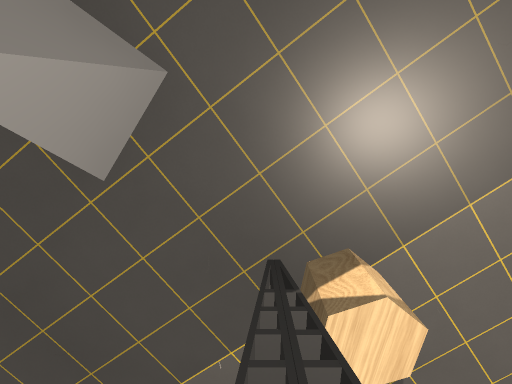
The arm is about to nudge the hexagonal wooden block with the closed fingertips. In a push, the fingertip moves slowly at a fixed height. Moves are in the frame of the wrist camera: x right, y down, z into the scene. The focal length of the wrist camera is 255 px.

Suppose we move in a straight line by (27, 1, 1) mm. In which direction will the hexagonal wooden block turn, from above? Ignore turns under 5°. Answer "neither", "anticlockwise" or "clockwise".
clockwise

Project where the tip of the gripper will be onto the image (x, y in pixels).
(331, 268)

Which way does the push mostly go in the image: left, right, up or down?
right
